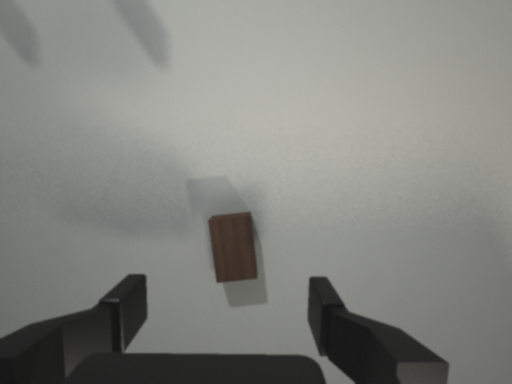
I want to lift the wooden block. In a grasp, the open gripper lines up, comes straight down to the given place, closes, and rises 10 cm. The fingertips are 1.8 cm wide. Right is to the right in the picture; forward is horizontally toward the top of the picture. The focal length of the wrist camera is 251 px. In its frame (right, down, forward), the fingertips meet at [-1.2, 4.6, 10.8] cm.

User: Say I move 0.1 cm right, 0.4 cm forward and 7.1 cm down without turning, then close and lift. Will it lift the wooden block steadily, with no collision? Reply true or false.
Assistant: true

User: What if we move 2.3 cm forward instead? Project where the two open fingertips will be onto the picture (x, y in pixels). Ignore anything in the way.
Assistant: [144, 244] and [309, 246]

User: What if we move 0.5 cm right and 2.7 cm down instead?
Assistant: [177, 270] and [306, 272]
